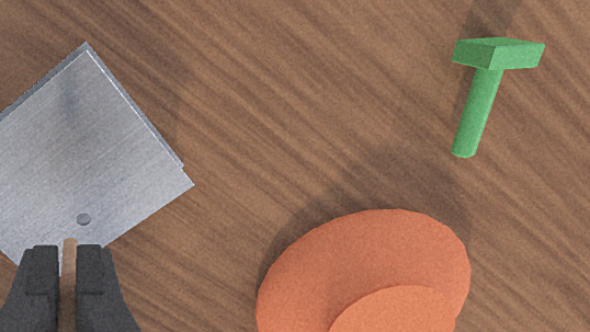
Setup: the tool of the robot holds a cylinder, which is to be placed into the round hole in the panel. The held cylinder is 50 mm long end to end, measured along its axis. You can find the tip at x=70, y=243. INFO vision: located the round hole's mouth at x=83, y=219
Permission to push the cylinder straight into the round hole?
No. Shift the cylinder 4.3 mm right and 2.4 mm away from the camera. Then slide it straight in.
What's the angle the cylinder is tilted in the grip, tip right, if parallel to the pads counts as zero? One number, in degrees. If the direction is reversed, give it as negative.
0.0
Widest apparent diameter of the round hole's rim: 15 px
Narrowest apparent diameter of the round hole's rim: 13 px
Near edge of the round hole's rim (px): x=83, y=213
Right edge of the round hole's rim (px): x=90, y=219
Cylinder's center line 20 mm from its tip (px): x=68, y=284
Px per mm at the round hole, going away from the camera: 2.3
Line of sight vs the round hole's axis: 31.1°
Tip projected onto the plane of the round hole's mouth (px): x=71, y=213
